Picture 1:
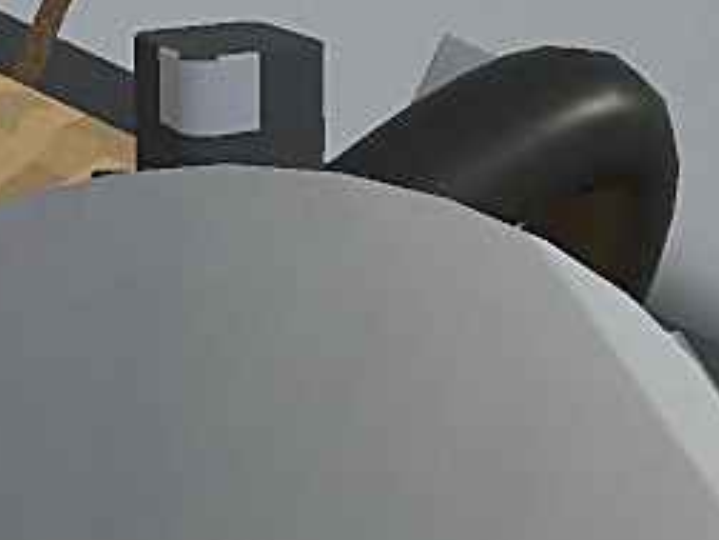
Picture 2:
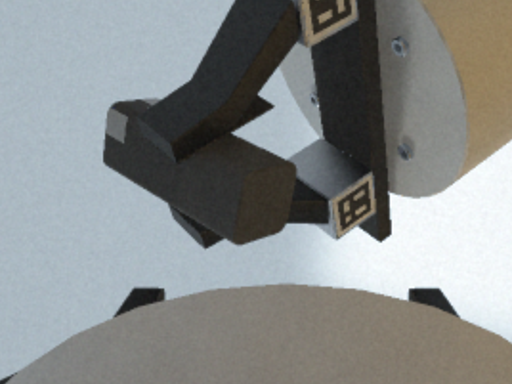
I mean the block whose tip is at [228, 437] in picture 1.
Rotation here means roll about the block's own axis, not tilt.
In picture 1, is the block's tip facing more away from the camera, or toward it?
Away

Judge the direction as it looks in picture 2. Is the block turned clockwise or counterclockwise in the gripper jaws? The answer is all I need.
Clockwise

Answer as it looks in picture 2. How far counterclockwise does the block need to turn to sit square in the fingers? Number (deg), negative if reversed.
28

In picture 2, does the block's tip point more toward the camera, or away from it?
Toward
